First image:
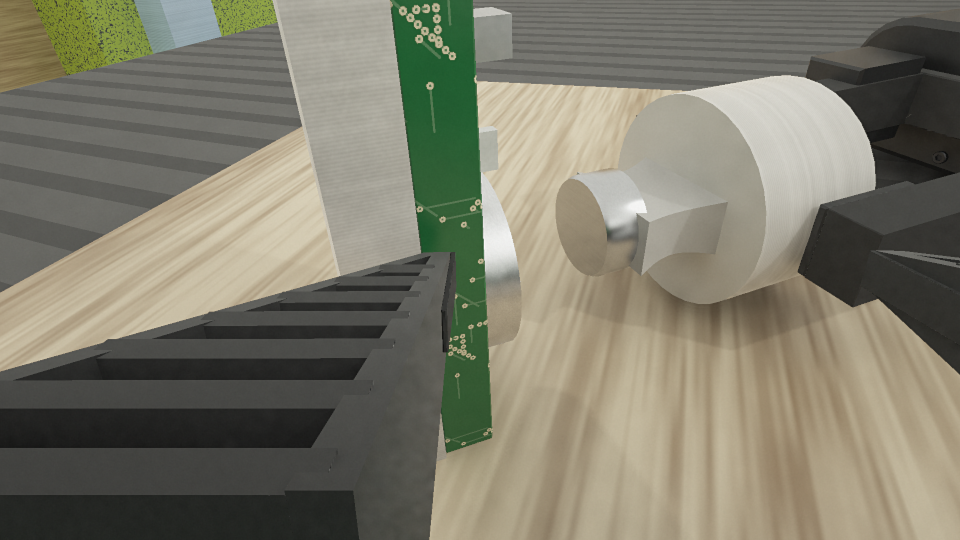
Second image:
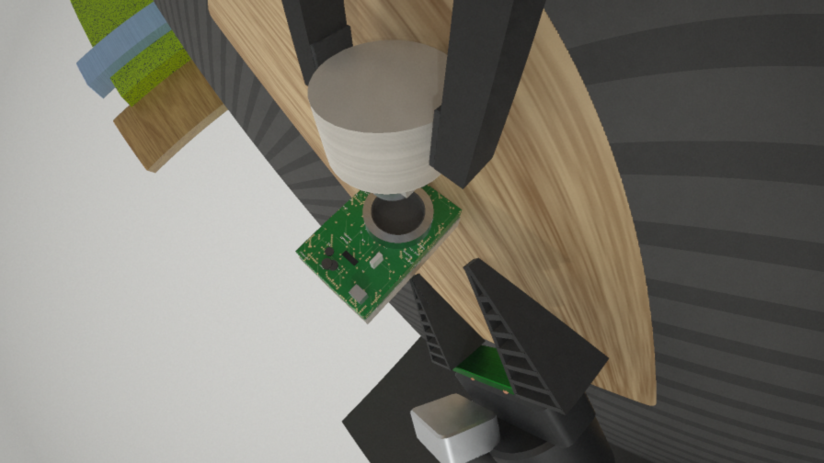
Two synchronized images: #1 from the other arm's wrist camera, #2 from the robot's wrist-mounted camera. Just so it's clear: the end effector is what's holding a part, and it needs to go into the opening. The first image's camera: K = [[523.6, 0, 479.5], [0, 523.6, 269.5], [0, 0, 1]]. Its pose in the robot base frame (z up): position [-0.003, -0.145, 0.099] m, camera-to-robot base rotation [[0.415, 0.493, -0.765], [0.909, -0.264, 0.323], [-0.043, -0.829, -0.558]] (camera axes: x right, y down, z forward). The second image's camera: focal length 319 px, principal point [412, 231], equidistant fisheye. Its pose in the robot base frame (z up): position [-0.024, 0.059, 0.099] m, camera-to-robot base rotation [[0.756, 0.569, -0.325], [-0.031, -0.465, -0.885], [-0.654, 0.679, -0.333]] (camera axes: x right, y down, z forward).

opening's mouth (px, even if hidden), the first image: [485, 255]
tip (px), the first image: [579, 227]
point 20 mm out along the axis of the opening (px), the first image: [560, 237]
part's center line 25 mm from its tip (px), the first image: [658, 207]
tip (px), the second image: [393, 180]
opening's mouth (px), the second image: [398, 210]
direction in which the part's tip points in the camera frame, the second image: [0.00, 0.44, 0.90]
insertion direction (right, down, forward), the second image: [-0.03, 0.42, 0.91]
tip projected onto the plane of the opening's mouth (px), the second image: [394, 205]
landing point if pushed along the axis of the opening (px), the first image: [480, 250]

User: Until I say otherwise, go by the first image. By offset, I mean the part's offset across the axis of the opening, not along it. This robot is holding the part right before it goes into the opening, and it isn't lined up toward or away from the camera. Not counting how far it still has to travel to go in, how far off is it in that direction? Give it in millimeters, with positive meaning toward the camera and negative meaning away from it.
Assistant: -3.5 mm

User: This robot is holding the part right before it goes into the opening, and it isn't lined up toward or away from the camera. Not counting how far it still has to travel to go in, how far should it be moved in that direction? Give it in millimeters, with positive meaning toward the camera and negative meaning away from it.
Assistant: +3.5 mm

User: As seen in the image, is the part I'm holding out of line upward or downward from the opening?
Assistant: upward

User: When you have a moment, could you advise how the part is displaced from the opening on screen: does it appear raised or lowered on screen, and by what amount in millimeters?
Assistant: Raised, 1.4 mm

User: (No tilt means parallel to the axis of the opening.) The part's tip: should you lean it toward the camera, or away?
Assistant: away

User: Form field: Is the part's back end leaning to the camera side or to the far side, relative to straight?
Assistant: The back end leans 2° to the far side.

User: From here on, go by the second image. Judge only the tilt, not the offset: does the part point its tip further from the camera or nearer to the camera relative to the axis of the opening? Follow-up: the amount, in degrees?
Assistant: 1° nearer

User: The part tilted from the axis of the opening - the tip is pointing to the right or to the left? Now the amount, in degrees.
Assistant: 1° right

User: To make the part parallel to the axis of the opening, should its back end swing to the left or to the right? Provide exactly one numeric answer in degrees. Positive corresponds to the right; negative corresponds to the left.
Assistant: 1
